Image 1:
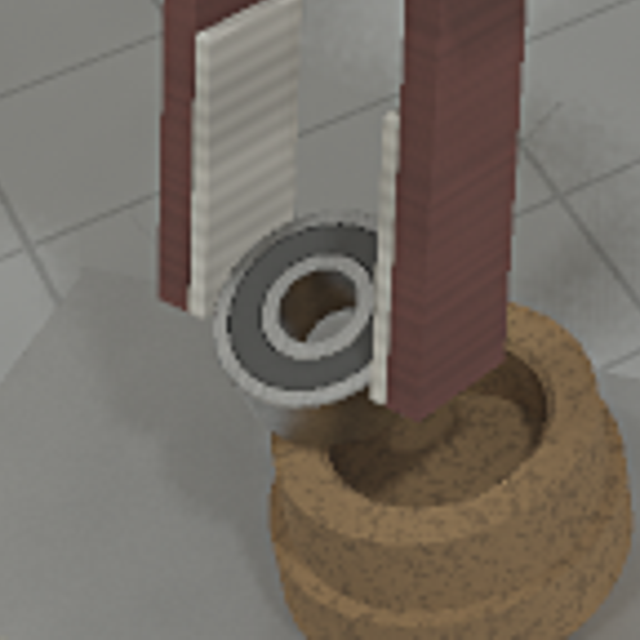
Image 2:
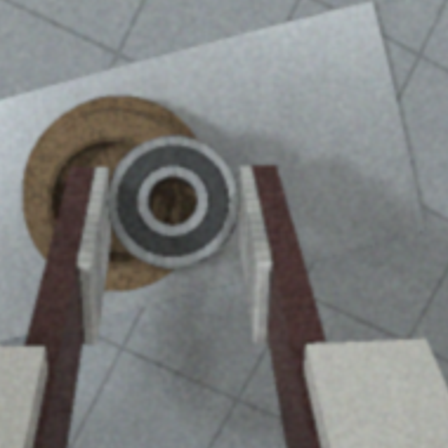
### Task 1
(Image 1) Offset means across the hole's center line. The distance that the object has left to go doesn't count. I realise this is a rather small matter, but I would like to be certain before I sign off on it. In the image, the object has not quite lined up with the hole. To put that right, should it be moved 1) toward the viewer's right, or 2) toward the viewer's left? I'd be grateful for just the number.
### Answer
1

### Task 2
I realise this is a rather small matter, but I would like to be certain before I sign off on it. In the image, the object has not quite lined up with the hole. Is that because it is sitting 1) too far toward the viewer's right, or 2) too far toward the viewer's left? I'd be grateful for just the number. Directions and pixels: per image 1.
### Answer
2

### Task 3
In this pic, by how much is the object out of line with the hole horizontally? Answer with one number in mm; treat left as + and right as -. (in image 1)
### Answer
+8.5 mm

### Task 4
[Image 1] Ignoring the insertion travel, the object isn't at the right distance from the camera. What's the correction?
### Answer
Bring it closer to the camera.

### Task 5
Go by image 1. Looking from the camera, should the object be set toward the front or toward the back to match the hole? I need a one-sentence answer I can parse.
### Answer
It should be set toward the front.

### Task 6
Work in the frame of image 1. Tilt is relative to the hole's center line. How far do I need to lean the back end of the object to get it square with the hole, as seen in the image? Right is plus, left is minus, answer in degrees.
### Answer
10°

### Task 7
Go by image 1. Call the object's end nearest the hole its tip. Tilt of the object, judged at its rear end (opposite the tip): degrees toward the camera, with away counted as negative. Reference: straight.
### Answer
15°

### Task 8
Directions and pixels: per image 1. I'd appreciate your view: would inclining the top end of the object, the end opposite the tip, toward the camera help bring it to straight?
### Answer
No

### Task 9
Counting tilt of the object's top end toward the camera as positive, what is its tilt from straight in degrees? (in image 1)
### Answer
15°
